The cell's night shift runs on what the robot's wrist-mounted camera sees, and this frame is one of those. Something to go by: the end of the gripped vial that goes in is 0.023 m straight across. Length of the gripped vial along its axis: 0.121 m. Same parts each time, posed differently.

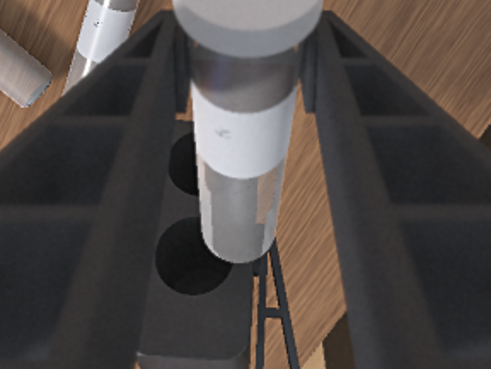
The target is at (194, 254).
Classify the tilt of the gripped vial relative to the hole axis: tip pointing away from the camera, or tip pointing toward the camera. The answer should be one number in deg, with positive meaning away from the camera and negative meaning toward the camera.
+0.2
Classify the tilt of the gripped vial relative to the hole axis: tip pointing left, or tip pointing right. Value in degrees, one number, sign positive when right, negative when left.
-1.2
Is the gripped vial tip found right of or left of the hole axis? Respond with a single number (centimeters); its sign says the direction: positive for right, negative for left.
+1.49
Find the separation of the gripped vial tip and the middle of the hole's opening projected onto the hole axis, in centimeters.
1.88 cm

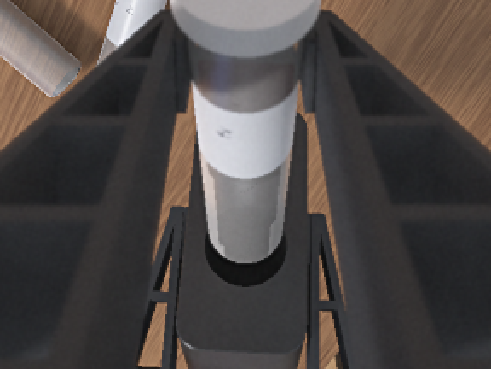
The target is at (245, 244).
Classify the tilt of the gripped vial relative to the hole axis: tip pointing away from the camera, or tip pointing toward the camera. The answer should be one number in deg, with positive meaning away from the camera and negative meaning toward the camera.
0.0
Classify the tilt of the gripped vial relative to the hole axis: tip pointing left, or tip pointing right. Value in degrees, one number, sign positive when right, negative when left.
0.0
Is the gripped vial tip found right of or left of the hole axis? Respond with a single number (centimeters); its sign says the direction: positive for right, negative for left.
-0.01
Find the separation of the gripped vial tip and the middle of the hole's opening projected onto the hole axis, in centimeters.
0.73 cm

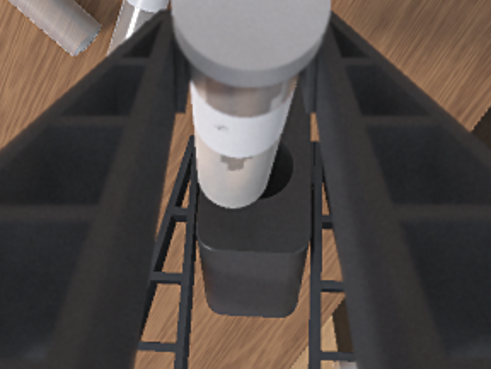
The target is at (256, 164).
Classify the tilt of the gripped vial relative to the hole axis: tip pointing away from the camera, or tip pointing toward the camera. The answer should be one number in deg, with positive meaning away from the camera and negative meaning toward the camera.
+11.2
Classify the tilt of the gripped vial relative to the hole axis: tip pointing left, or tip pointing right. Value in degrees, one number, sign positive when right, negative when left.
-2.4
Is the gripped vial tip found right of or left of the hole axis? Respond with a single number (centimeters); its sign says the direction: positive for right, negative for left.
-0.80
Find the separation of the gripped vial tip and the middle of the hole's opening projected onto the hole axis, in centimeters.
2.04 cm

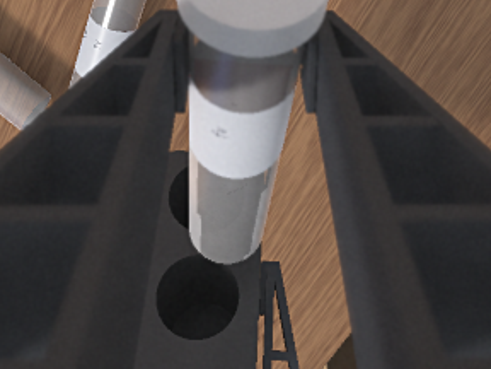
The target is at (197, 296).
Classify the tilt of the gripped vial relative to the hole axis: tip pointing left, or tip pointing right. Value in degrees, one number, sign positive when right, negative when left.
-3.6
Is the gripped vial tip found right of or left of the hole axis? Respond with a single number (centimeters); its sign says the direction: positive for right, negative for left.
+1.14
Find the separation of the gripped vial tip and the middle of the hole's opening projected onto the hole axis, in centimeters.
1.61 cm

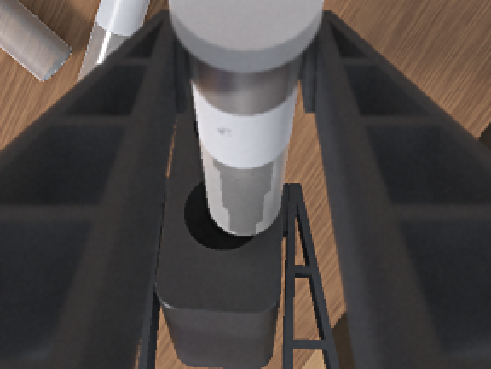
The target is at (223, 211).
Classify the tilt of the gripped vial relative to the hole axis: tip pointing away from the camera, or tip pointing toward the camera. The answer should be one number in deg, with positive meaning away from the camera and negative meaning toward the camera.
+5.8
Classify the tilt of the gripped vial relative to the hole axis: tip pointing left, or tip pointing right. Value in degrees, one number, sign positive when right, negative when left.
0.0
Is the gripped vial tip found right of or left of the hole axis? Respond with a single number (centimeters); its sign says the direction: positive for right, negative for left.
+0.68
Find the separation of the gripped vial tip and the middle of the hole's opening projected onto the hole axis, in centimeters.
0.98 cm

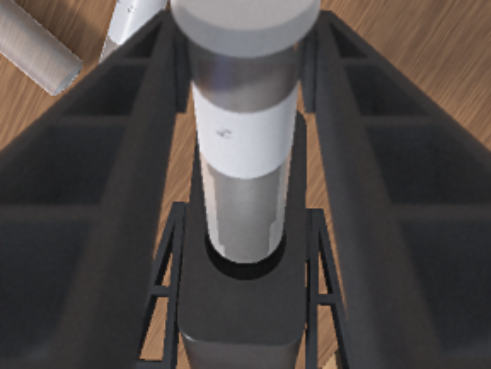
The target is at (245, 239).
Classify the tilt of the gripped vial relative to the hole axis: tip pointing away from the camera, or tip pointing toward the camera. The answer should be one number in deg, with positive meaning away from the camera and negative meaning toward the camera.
0.0
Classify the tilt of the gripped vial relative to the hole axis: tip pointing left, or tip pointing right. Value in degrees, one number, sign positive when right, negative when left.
0.0
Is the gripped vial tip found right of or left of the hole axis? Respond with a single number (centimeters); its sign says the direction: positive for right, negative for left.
0.00
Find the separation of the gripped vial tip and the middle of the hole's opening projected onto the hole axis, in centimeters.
0.99 cm

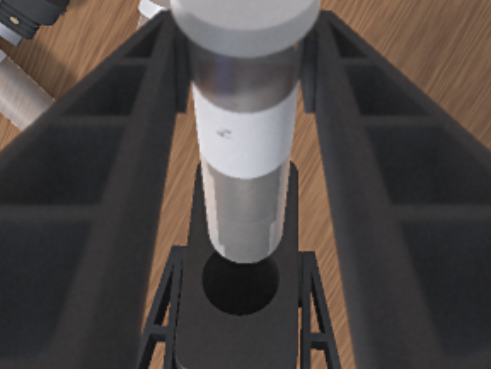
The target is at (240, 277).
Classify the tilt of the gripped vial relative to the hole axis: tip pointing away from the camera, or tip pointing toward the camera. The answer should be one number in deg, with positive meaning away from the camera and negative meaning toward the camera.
+8.9
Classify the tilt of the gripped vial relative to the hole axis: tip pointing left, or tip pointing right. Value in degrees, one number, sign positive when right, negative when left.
-0.2
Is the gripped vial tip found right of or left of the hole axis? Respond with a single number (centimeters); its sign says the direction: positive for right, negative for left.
+0.20
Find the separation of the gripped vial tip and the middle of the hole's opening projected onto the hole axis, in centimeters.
2.98 cm

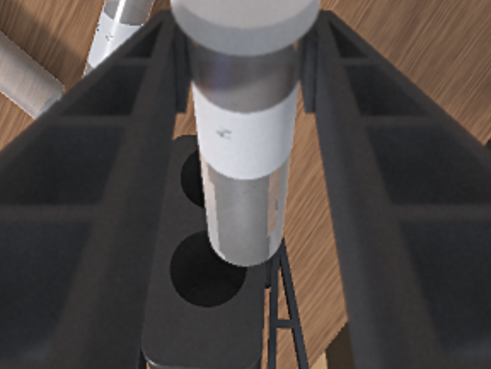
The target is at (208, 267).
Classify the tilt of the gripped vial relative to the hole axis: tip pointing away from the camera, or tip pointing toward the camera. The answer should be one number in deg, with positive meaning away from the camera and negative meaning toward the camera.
-0.5
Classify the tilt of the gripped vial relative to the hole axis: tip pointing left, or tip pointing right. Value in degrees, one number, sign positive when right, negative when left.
0.0
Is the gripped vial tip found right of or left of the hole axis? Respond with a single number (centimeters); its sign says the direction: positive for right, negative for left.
+1.28
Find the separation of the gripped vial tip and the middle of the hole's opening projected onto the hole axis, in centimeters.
2.81 cm
